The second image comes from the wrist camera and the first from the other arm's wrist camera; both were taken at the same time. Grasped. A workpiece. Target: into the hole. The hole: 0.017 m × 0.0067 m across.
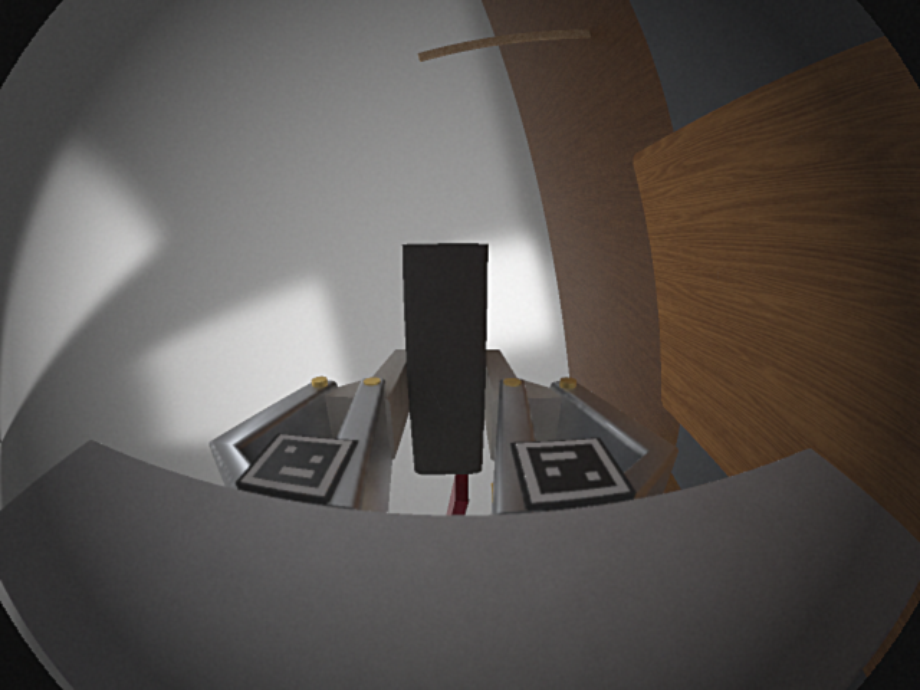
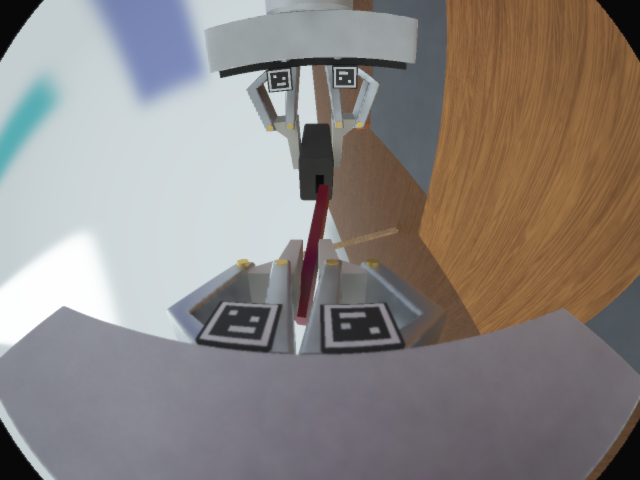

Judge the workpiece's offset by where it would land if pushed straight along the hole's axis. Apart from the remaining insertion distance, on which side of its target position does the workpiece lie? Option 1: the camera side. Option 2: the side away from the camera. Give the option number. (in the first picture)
1
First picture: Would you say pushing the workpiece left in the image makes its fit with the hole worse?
No
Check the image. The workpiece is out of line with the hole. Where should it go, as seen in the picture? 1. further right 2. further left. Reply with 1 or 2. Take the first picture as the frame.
2
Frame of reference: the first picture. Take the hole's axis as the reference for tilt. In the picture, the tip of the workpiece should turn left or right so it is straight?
left
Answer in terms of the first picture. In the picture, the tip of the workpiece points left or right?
right
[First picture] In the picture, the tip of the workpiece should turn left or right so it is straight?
left
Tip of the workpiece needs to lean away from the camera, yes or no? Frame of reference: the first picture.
Yes
